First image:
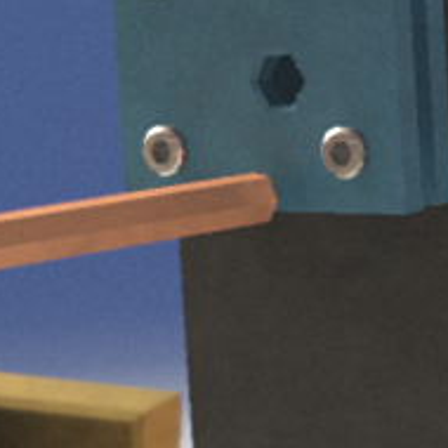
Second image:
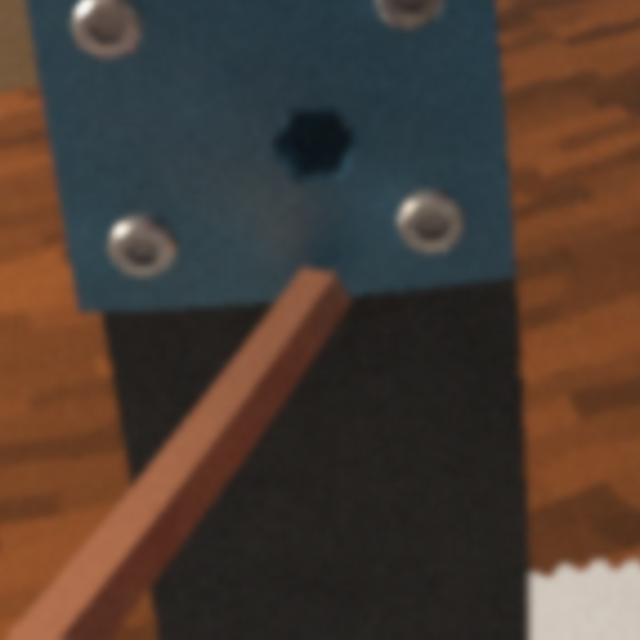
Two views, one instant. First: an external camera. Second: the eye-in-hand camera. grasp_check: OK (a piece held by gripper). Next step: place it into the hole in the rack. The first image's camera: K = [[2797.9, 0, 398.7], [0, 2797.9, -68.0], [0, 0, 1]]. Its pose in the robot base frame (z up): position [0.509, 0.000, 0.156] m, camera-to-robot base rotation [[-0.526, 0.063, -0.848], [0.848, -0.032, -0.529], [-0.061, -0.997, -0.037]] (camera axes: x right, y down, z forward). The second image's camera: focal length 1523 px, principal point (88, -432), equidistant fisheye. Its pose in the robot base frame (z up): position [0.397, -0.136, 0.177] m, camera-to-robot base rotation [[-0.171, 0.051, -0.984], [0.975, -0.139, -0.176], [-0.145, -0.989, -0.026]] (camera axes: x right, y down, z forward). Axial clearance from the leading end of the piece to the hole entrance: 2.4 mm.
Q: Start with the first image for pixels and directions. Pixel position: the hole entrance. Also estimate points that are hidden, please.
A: (276, 80)
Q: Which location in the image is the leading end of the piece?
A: (263, 196)
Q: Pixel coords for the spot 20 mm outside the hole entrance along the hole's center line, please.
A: (143, 106)
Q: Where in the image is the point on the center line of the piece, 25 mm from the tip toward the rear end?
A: (26, 236)
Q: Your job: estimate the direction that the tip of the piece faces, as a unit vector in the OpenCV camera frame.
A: [0.77, -0.07, 0.64]
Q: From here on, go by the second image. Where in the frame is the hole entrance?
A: (315, 146)
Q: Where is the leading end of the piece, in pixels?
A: (320, 293)
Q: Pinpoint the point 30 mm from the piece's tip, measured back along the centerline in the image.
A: (118, 564)
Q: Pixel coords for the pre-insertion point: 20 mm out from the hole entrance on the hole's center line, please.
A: (303, 292)
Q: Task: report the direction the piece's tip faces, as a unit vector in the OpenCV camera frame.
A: [0.47, -0.10, 0.88]
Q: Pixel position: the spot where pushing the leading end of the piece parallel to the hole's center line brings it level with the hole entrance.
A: (321, 277)
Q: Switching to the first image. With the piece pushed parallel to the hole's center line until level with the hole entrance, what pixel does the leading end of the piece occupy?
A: (278, 193)
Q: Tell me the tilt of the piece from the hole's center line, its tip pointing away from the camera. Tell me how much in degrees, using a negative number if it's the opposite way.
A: -18.2
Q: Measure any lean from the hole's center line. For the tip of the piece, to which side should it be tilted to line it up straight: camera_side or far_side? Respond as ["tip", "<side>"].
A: ["tip", "far_side"]
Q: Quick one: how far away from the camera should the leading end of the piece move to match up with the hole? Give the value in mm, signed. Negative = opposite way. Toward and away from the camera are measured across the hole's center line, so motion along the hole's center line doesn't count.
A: -2
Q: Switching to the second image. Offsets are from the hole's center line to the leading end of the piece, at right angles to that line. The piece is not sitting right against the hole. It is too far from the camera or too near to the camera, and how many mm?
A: Too far from the camera, by 10 mm.
